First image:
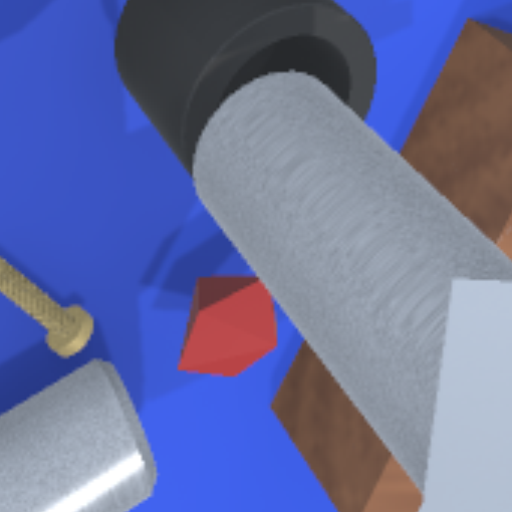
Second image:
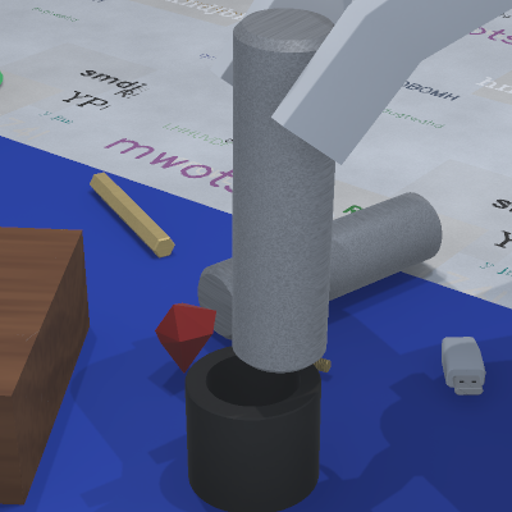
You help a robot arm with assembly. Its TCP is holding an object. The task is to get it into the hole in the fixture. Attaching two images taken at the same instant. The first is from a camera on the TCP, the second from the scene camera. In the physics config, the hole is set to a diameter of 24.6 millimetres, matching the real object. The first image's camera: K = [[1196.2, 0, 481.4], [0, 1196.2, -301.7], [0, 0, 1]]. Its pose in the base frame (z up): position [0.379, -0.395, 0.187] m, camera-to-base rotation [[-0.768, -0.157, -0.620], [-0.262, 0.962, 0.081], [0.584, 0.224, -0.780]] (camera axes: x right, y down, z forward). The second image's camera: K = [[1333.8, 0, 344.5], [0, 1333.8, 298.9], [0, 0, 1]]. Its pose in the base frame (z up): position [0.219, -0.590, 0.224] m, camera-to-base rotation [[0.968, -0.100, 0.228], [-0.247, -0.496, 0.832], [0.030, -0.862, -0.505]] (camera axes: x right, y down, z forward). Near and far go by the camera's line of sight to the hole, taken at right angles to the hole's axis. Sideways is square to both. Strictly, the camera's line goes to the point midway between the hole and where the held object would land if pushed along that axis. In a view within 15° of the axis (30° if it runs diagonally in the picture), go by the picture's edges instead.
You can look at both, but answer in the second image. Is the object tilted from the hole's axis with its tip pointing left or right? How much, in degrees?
left, 1.0°
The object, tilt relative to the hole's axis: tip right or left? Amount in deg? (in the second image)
left, 1.0°
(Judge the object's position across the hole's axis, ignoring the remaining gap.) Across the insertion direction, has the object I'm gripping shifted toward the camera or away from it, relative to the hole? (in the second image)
It has shifted away from the camera.
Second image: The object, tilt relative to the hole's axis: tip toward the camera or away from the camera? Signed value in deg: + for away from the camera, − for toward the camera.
1.5
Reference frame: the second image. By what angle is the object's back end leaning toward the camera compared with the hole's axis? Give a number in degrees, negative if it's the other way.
1.5
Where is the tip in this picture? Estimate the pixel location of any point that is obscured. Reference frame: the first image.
[262, 140]
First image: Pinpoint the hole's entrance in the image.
[285, 105]
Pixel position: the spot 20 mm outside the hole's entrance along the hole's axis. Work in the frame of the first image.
[345, 170]
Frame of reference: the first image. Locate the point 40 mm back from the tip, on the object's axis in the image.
[398, 291]
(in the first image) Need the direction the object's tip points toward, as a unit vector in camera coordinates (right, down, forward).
[-0.58, -0.19, 0.79]
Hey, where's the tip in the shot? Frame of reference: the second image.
[279, 350]
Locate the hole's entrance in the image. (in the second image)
[253, 379]
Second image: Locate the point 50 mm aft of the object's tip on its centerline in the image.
[283, 177]
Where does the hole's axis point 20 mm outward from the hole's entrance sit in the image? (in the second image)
[252, 313]
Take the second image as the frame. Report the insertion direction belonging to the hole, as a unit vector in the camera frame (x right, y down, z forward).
[-0.03, 0.86, 0.51]
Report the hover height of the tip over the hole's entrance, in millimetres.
7.0 mm
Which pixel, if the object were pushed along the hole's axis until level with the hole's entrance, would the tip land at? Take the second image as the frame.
[279, 372]
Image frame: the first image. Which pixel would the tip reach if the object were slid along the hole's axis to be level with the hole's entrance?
[243, 117]
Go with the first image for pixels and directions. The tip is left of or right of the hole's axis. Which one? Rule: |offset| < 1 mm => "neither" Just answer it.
left
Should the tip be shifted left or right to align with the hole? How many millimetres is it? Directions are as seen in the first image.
right, 5.9 mm
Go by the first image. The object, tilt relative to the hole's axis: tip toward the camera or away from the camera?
away
